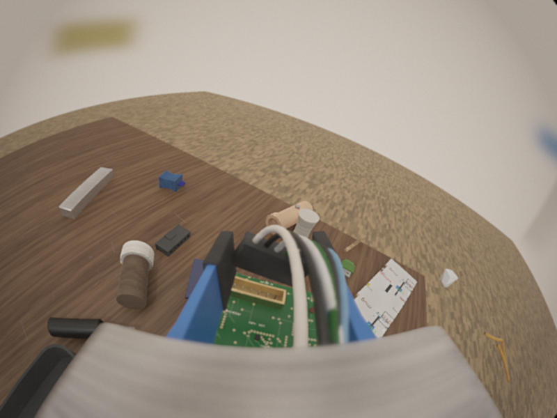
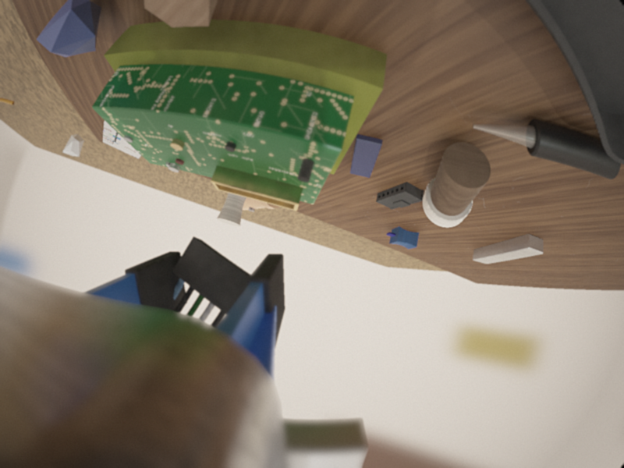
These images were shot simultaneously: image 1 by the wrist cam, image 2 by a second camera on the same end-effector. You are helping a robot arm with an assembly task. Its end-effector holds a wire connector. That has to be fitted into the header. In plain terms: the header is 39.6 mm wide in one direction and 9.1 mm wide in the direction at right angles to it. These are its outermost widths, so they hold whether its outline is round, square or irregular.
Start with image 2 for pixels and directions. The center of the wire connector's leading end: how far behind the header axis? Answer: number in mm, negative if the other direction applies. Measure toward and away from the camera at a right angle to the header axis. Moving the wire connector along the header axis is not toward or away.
-8.3

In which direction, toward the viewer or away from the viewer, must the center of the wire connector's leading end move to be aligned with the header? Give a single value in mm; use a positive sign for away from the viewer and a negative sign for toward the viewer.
+8.3

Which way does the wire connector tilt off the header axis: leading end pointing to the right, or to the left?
Right

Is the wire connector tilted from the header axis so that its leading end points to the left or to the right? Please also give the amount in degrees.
Right, 17°

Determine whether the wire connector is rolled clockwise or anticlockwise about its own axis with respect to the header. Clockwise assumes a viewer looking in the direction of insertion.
Anticlockwise
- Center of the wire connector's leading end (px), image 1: (263, 271)
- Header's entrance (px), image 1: (255, 289)
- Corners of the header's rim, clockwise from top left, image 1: (230, 276), (284, 291), (282, 301), (226, 286)
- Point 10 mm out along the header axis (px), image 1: (258, 281)
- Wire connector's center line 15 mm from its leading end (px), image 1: (277, 256)
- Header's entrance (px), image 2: (254, 196)
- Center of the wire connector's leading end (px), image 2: (230, 261)
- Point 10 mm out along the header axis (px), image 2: (248, 216)
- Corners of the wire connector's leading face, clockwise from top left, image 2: (193, 235), (201, 239), (269, 286), (266, 287)
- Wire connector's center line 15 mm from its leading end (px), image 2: (212, 290)
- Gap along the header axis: 32.4 mm
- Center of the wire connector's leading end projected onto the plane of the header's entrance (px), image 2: (252, 190)
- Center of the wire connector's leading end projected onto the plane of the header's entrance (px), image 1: (253, 299)
